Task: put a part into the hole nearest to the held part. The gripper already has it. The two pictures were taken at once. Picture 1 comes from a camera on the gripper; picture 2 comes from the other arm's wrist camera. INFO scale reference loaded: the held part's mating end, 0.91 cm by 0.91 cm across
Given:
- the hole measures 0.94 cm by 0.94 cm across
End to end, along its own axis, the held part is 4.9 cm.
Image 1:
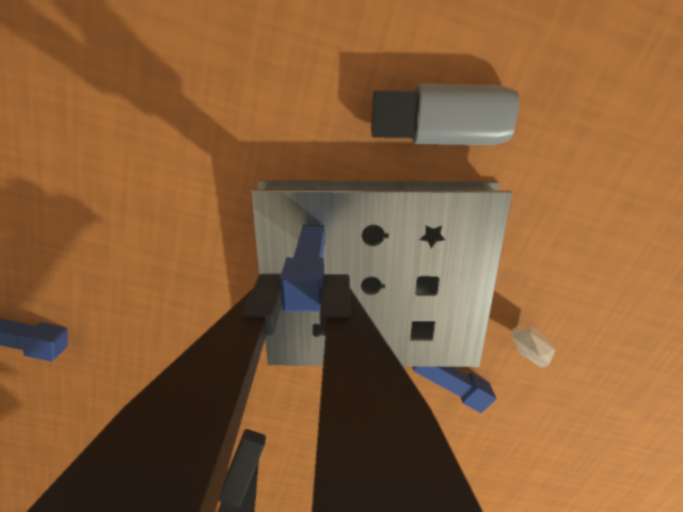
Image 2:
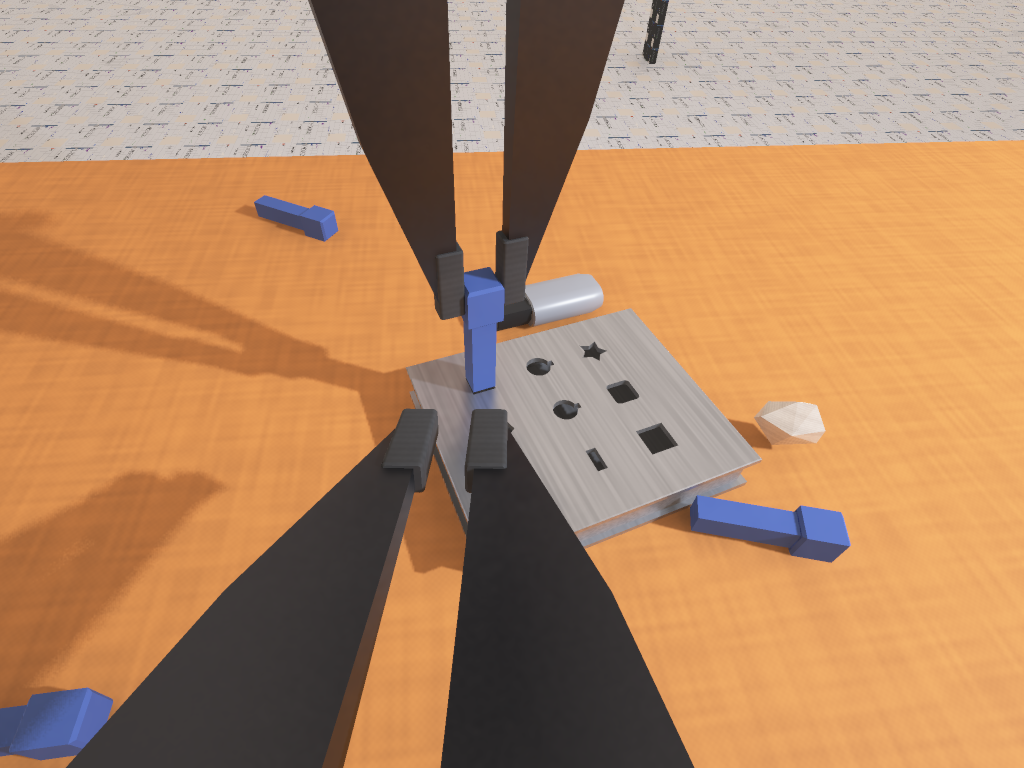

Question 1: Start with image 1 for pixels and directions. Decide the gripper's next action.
It's lined up and straight, so slide it straight in.
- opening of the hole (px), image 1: (313, 235)
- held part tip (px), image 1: (313, 236)
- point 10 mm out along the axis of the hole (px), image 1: (311, 244)
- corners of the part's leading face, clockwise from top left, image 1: (302, 225), (324, 226), (324, 246), (303, 245)
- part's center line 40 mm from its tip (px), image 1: (304, 281)
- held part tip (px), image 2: (480, 381)
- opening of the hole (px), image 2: (480, 383)
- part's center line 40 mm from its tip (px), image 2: (479, 301)
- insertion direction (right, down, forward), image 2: [-0.03, 0.67, 0.74]
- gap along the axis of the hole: 1 mm
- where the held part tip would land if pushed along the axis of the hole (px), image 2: (480, 382)
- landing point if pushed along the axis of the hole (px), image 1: (313, 235)
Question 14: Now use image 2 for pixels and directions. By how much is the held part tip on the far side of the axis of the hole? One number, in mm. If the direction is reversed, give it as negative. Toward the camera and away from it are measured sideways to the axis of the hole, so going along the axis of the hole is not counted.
0
